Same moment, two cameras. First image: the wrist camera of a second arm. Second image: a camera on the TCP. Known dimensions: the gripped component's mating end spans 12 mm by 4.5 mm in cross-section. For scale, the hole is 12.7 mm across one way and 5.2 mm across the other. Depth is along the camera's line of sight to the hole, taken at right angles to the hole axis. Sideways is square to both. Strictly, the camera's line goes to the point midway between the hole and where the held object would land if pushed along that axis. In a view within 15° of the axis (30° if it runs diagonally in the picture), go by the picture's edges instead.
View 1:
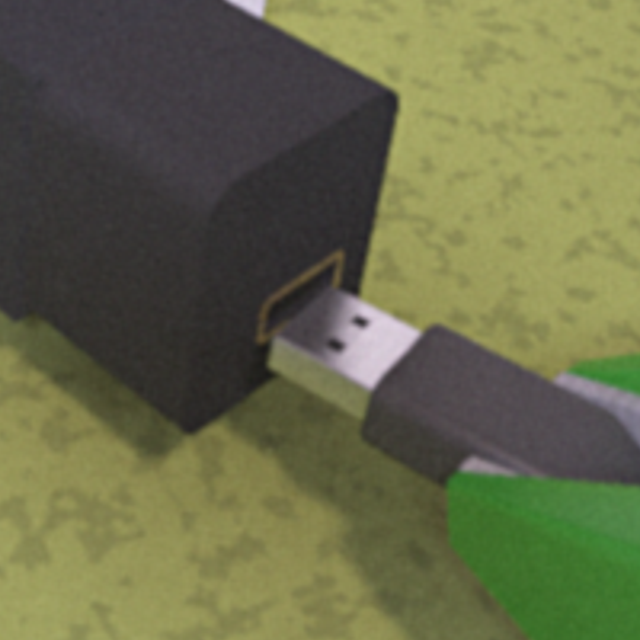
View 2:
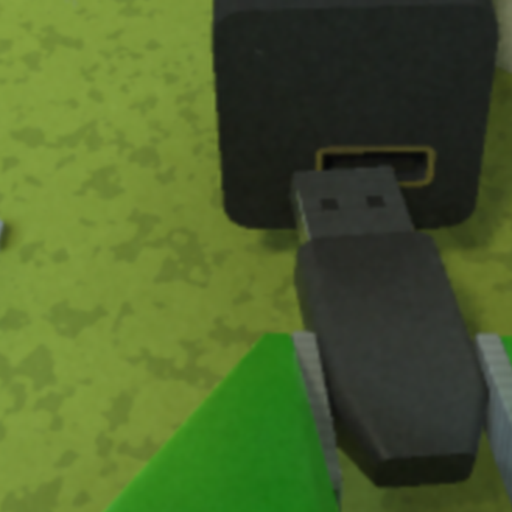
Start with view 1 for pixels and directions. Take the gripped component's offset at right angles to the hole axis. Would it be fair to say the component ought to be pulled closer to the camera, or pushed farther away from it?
pushed
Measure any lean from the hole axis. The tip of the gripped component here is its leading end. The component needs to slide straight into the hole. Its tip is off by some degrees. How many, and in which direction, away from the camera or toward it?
6 degrees, toward the camera.
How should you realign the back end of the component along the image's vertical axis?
Tilt it down
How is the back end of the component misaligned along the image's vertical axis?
Tilted up
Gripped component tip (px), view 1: (298, 324)
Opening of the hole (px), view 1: (300, 296)
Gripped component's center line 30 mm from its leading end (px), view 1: (562, 469)
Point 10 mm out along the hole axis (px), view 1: (373, 346)
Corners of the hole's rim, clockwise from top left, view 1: (266, 304), (339, 255), (332, 289), (261, 339)
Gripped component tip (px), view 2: (340, 181)
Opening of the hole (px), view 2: (374, 166)
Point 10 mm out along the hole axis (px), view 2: (381, 228)
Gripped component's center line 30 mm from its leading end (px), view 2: (403, 399)
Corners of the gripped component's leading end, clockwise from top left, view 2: (291, 170), (392, 164), (387, 191), (289, 197)
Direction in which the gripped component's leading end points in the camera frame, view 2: [-0.07, -0.62, 0.78]
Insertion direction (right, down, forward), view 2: [0.08, -0.63, 0.78]
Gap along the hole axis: 3.0 mm
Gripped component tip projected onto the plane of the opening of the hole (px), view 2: (338, 163)
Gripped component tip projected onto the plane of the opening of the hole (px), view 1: (277, 309)
